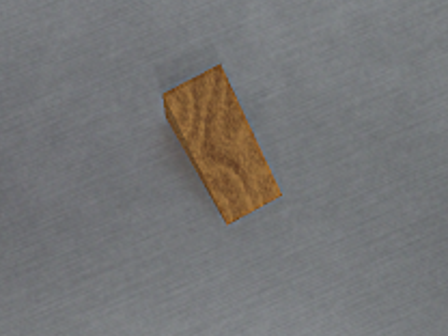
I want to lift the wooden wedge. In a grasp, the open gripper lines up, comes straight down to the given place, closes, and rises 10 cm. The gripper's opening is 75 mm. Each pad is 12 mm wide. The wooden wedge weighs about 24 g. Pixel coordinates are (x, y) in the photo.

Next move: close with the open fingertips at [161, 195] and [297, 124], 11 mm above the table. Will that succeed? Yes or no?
Yes
